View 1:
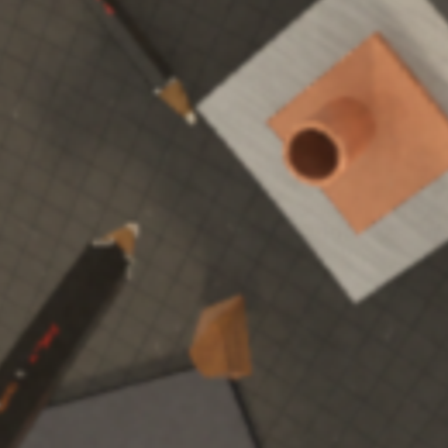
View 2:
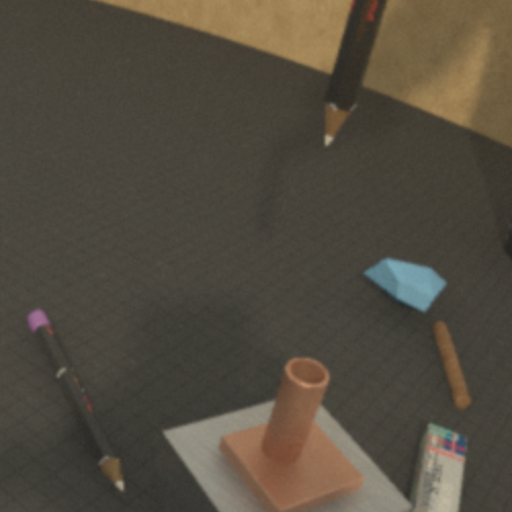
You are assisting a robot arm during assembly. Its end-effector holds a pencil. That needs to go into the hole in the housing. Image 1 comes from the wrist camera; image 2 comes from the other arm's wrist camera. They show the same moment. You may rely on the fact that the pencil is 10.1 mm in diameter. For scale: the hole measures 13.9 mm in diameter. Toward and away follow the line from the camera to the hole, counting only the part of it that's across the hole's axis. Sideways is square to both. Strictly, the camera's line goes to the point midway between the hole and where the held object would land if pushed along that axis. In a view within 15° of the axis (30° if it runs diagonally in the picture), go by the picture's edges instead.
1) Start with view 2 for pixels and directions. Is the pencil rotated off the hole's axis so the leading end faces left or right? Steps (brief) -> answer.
Leading end at [326, 144]
30 mm back along its center line: [352, 60]
If it were straight, that would be at [346, 53]
The difference has a component of 7.9 px right
At about 3.36 px/mm, that's 7.9 / 3.36 = 2.4 mm
Its back end leans asin(2.4 / 30) = 5° that way, so its leading end points left
Answer: left
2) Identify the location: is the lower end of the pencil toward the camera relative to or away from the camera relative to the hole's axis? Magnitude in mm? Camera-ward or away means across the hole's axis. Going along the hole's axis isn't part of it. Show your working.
View 2: leading end at [326, 144], hole at [307, 371]
View 1: leading end at [133, 224], hole at [313, 154]
Let g be the gap along the axis, d the offset away from view 2's camera, and s the offset to the right in view 2
s ≈ -14.7 mm
In view 2 it looks 69.2 mm out along the axis: 0.81 g + 0.58 d + 0.02 s = 69.2
In view 1 it looks 35.4 mm out along the axis: 0.33 g - 0.72 d - 0.62 s = 35.4
Solving: g = 84.3 mm, d = 2.1 mm
Answer: 2.1 mm away
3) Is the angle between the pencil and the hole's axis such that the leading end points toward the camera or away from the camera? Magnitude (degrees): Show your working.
If it were straight, the pencil would be seen about 71° from end-on
It's seen about 60° from end-on
Its back end leans 71 - 60 = 11° toward the camera, so its leading end points away from the camera
Answer: 11° away
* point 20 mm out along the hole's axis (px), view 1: [292, 172]
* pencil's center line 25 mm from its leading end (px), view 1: [90, 287]
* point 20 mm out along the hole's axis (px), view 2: [322, 327]
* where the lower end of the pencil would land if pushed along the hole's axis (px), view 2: [271, 356]
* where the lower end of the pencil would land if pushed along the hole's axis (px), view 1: [258, 137]
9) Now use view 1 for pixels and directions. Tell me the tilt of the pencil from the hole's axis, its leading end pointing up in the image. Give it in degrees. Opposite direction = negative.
10
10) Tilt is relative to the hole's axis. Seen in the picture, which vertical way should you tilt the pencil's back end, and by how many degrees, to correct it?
Up, 10°
